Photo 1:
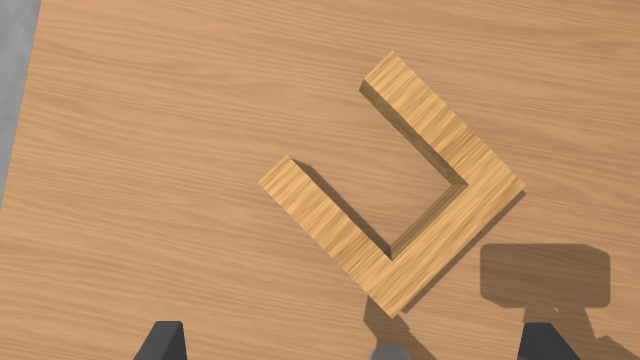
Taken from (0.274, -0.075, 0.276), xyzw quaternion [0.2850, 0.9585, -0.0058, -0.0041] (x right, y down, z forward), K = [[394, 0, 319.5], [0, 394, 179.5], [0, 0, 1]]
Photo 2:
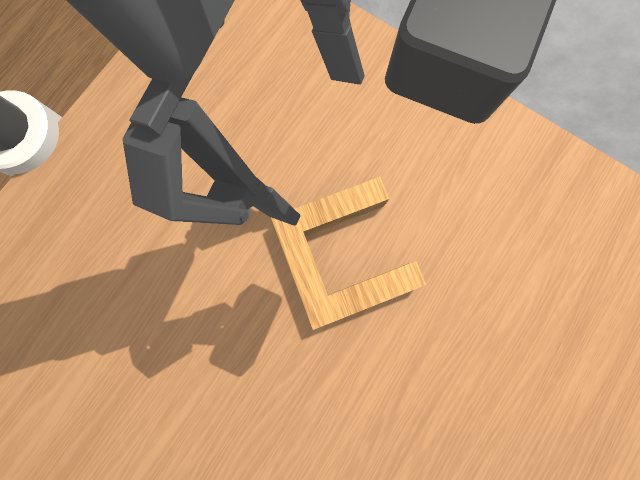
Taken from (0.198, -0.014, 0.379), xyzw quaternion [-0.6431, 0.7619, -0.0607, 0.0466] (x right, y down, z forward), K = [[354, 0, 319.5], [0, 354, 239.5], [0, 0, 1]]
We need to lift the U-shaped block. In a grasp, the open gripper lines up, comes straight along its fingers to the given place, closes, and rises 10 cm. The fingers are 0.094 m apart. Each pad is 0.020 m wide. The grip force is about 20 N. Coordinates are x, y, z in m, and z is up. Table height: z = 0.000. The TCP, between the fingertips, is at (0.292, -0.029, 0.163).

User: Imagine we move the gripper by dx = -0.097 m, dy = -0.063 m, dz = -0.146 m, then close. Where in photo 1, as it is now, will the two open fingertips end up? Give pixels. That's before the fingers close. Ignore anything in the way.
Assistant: (332, 96) and (474, 97)

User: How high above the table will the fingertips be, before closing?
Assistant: 0.018 m

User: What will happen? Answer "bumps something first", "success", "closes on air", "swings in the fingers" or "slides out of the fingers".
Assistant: success

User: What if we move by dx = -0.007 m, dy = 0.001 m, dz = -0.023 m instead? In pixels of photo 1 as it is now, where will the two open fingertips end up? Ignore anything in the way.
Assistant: (229, 314) and (502, 315)
